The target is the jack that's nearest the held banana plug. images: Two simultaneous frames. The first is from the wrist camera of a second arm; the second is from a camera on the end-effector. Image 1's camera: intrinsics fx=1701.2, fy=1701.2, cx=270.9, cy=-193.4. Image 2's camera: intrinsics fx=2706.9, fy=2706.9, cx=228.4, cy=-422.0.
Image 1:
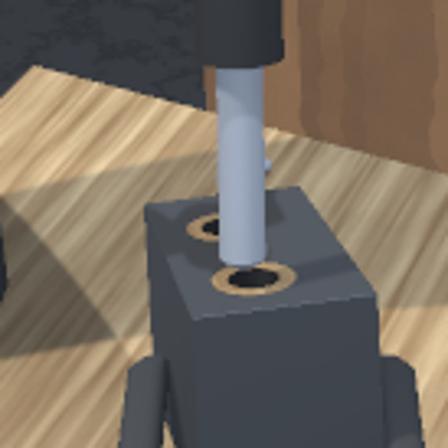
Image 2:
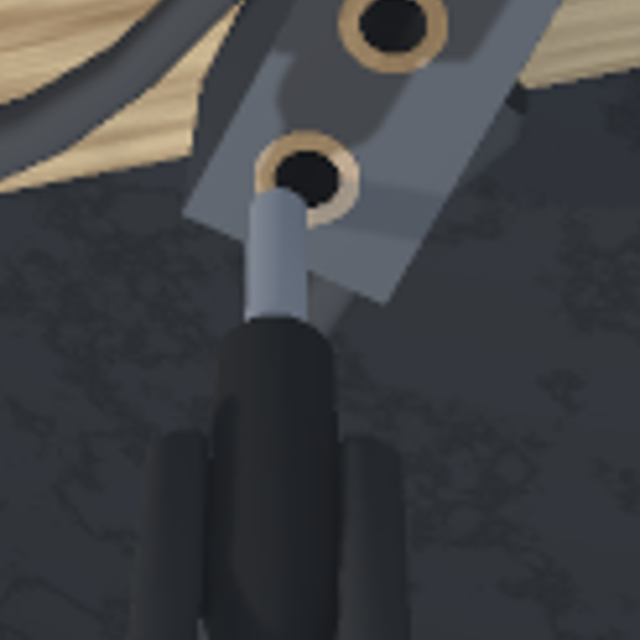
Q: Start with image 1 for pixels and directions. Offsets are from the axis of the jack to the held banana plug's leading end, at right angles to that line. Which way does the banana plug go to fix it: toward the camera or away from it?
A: Away from the camera, 2.0 mm.
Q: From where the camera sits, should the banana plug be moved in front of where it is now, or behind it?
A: behind
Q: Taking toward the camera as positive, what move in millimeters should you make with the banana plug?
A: -2.0 mm
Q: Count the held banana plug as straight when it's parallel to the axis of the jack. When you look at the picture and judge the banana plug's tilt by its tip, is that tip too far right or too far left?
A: The tip is too far left.
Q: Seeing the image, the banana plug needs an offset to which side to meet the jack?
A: The right
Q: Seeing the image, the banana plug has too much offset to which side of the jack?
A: The left
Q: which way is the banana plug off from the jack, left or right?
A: left
